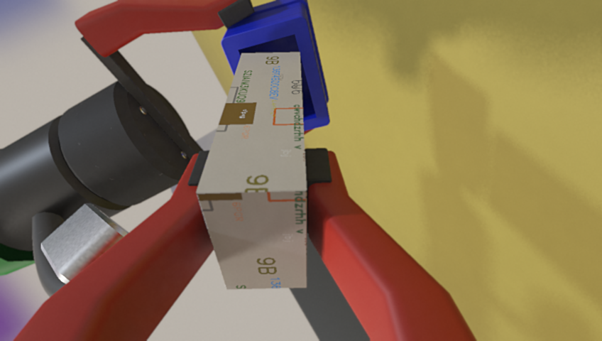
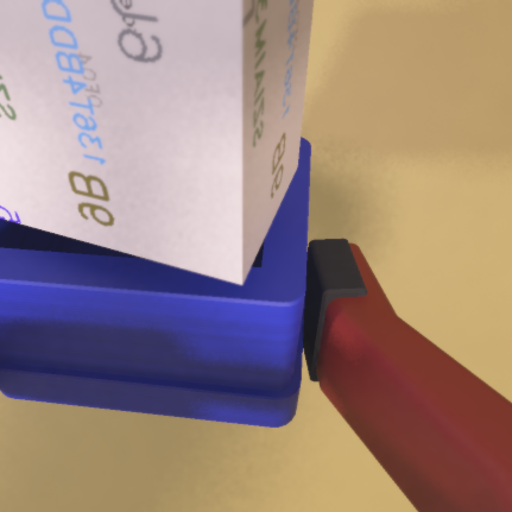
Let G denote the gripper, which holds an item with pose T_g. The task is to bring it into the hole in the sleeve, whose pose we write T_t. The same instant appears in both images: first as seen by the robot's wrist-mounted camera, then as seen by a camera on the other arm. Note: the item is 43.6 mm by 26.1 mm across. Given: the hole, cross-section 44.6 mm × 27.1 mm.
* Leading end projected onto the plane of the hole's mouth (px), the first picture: (274, 92)
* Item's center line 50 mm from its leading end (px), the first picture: (268, 160)

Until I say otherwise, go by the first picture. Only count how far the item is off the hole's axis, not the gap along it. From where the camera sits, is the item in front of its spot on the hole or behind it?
behind

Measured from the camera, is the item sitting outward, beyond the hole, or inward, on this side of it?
Outward

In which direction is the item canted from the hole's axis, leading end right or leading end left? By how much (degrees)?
0.0 degrees
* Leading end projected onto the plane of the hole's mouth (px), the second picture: (144, 213)

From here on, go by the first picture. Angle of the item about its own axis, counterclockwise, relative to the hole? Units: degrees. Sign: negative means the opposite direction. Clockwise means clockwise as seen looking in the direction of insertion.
-13.8
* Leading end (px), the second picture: (139, 189)
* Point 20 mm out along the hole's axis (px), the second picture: (114, 88)
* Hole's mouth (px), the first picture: (280, 86)
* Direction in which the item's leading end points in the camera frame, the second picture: [0.04, 0.64, 0.77]
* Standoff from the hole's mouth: 5 mm
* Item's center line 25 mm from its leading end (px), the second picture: (109, 29)
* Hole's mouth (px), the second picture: (135, 197)
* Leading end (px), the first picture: (274, 96)
